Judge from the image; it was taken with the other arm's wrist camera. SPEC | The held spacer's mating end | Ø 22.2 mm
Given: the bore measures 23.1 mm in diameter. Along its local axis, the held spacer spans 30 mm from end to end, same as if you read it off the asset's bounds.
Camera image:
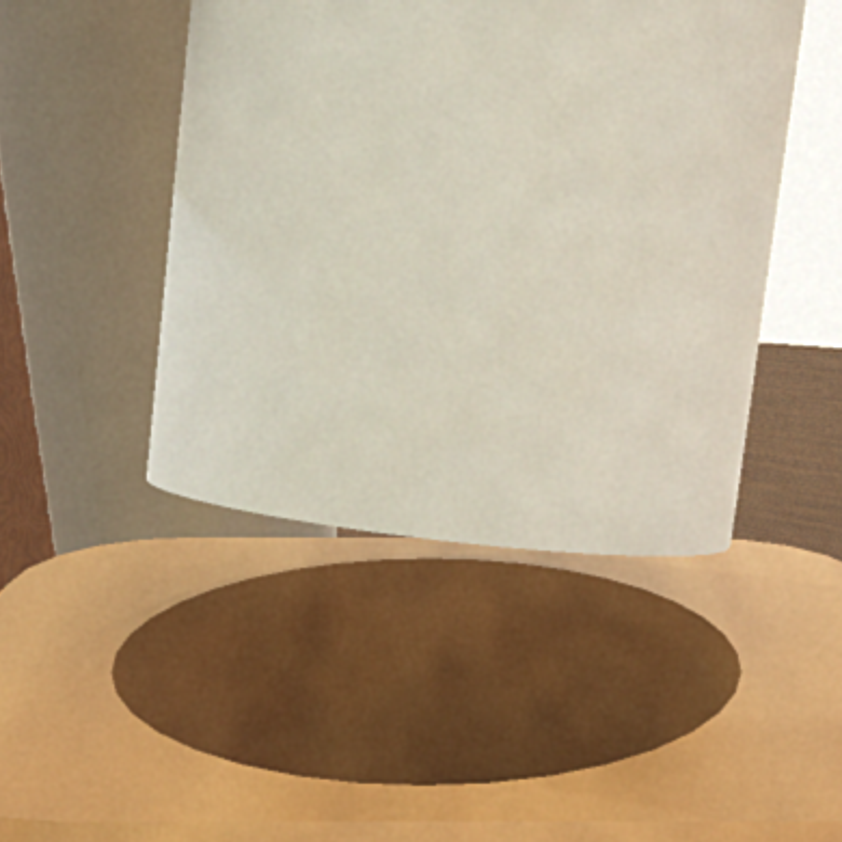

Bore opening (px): [426, 652]
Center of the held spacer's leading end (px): [439, 508]
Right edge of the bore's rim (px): [736, 651]
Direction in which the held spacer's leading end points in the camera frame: [-0.12, 0.98, 0.13]
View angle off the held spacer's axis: 85 deg
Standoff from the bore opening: 4.6 mm
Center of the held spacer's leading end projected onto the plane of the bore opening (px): [439, 620]
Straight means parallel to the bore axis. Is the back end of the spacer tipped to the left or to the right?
right
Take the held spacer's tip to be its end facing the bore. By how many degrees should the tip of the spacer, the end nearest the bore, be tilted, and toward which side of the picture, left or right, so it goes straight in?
7° to the right
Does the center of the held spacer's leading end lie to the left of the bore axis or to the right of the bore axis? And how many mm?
0.5 mm right
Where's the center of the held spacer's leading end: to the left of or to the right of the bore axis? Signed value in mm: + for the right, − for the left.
0.5
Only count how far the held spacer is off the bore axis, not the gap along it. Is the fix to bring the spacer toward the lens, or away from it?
Toward the lens, 3.6 mm.
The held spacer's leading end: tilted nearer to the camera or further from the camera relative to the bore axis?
Nearer
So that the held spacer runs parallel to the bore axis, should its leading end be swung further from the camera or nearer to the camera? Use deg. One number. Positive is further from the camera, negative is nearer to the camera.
11
